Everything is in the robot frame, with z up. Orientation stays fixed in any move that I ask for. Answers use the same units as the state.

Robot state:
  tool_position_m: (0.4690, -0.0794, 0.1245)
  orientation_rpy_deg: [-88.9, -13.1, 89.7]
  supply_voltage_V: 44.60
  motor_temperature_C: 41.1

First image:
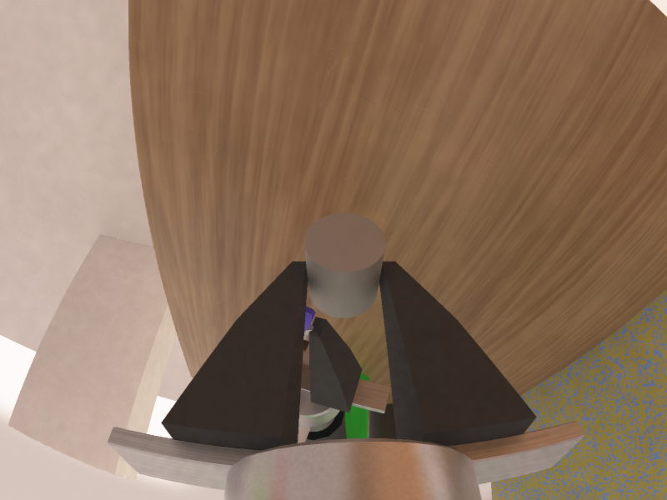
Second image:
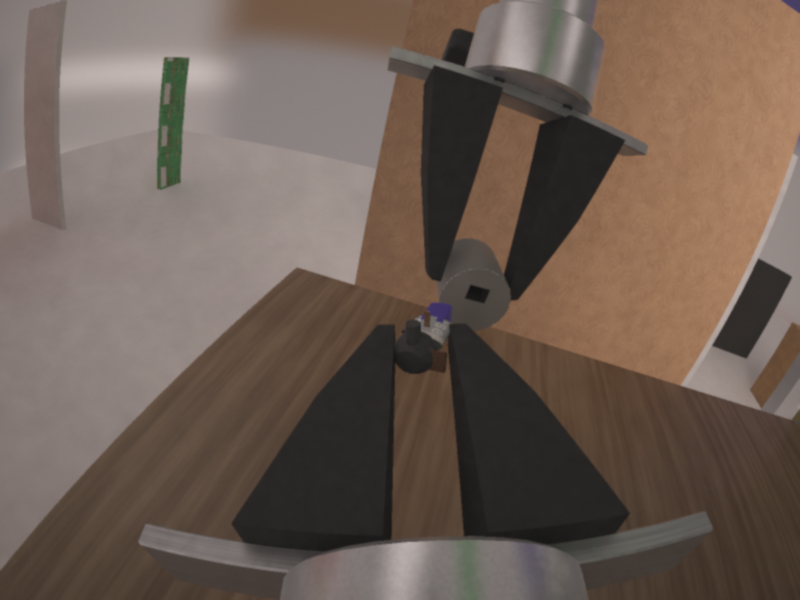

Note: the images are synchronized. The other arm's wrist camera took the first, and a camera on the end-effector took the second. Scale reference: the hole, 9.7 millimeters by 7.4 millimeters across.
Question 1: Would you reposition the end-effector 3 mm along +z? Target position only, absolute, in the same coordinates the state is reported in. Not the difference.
(0.4690, -0.0794, 0.1275)
